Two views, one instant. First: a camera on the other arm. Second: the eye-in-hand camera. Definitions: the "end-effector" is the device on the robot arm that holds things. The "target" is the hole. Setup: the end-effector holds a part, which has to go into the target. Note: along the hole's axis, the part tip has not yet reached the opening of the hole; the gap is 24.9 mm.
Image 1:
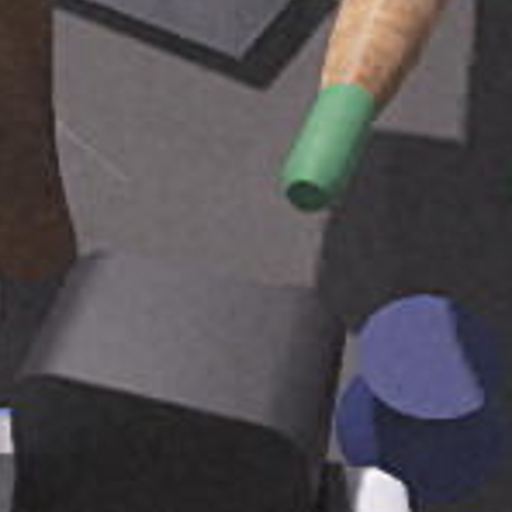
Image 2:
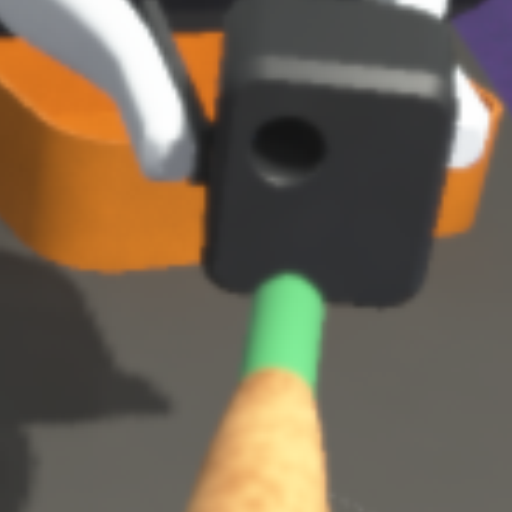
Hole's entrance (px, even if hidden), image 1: [258, 349]
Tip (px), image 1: [306, 196]
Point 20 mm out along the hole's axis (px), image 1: [301, 216]
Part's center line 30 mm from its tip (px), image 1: [373, 48]
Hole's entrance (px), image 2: [287, 150]
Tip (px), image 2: [288, 295]
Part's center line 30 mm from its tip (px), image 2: [261, 488]
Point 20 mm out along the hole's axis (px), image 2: [287, 255]
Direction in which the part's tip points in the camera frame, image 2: [0.10, -0.60, 0.79]
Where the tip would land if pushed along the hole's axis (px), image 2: [288, 161]
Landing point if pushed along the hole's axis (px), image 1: [254, 358]
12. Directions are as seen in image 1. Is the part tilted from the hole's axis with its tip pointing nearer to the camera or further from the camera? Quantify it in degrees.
Further, 2°
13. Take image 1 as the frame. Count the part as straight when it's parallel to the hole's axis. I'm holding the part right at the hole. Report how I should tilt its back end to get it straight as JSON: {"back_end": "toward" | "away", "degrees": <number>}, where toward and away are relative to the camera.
{"back_end": "away", "degrees": 2}
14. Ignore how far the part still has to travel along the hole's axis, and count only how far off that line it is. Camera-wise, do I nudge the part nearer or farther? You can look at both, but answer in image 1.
nearer
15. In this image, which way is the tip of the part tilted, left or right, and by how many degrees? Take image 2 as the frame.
Right, 5 degrees
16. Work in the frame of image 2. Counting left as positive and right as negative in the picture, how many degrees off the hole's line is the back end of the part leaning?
5°
